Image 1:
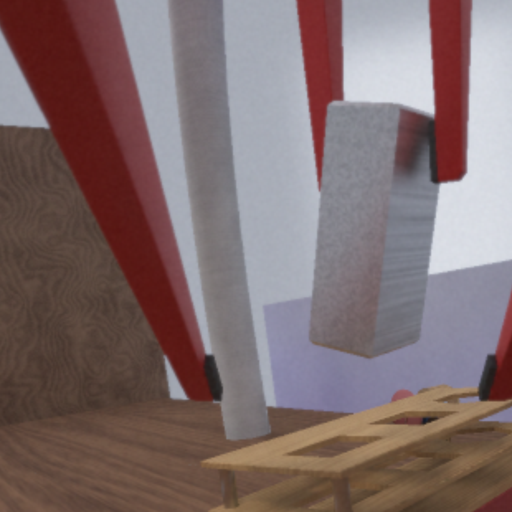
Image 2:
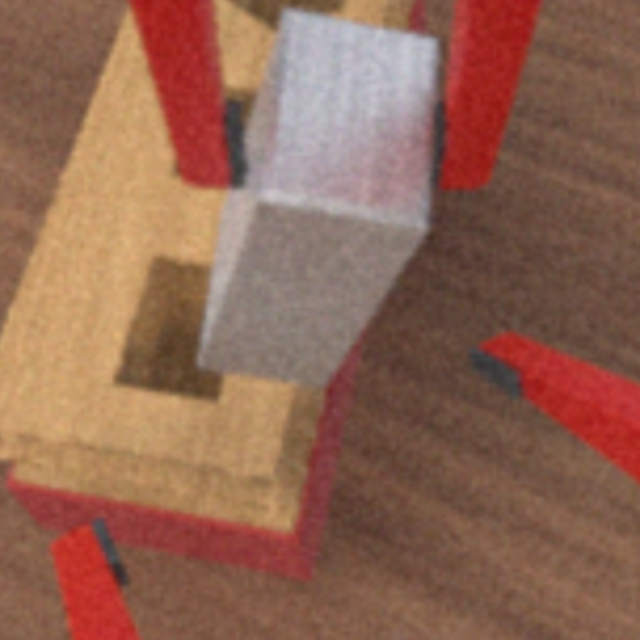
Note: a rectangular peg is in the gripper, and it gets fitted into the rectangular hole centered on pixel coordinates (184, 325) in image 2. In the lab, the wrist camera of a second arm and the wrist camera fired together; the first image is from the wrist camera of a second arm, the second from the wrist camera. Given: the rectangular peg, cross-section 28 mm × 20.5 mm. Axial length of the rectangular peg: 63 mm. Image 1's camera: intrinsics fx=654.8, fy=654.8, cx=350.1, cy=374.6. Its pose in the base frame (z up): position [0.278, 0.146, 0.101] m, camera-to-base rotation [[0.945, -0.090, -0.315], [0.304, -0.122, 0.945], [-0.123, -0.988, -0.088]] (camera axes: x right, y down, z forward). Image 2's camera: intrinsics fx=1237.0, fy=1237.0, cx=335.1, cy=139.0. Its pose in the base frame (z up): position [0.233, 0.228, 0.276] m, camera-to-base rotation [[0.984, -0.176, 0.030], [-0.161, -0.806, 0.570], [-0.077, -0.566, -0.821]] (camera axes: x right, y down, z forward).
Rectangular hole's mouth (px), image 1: [335, 445]
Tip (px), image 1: [365, 344]
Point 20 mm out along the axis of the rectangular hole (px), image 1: [327, 384]
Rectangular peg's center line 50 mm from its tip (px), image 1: [385, 161]
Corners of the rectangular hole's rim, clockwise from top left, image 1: [281, 455], [338, 435], [387, 436], [331, 457]
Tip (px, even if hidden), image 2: [270, 300]
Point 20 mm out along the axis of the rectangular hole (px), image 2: [165, 276]
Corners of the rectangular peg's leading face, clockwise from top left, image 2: [226, 222], [330, 241], [315, 382], [205, 364]
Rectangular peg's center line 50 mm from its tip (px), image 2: [333, 159]
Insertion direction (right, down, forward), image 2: [0.08, 0.57, 0.82]
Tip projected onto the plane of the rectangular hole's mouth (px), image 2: [290, 379]
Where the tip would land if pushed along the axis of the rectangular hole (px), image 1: [378, 453]
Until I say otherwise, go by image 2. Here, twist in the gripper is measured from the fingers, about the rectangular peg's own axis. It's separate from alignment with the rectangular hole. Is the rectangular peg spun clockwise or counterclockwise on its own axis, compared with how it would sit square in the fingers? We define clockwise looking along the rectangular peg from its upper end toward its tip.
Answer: Clockwise
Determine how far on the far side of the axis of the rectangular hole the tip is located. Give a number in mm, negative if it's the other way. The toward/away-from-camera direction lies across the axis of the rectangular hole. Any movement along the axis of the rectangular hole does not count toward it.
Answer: -18
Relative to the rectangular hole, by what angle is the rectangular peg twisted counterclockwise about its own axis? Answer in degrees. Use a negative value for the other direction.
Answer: +7
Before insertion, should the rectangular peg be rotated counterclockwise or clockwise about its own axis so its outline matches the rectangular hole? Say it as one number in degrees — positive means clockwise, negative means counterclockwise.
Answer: +7
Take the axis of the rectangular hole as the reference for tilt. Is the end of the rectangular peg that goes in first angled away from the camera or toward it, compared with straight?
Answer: away
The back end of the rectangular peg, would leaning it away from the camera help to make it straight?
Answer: Yes
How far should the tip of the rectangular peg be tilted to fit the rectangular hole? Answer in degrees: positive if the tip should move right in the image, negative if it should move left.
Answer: +14°
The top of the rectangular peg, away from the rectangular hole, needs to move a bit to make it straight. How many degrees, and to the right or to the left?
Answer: 14° to the left
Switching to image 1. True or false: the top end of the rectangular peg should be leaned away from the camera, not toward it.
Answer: True
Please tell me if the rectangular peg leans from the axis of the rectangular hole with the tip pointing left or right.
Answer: Left
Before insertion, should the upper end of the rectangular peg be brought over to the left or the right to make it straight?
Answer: left
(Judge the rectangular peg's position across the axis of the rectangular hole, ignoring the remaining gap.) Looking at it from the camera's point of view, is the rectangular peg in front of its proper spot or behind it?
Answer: front
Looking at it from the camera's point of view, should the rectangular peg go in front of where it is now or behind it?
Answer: behind
